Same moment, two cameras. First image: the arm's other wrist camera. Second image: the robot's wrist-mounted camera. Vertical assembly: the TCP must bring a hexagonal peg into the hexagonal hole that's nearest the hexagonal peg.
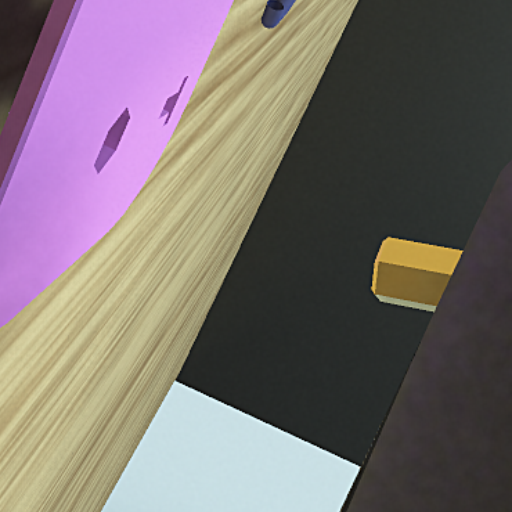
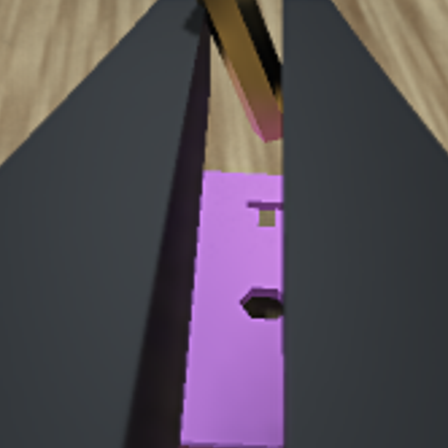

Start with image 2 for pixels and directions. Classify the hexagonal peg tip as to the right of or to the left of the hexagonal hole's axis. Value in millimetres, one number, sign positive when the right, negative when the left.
0
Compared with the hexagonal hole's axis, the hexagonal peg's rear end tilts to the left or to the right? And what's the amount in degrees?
left, 19.8°
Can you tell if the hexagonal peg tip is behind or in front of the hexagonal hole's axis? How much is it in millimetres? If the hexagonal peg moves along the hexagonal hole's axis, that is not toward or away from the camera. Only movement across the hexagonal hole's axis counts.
behind, 1 mm
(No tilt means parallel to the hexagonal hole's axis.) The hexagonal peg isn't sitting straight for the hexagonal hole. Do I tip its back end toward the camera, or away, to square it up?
Away
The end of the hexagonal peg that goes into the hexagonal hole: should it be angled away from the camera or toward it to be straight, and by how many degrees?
Toward the camera, 13.9°
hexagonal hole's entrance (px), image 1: (112, 140)
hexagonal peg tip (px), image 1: (379, 268)
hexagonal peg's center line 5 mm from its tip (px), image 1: (420, 276)
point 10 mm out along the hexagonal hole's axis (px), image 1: (192, 179)
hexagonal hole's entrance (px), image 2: (264, 303)
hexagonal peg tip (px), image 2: (278, 126)
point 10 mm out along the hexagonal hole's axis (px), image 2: (268, 255)
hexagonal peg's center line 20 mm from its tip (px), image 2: (238, 30)
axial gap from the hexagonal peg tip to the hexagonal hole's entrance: 34 mm
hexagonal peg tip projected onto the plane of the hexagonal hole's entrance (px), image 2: (265, 299)
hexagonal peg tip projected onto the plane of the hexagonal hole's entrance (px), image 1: (115, 139)
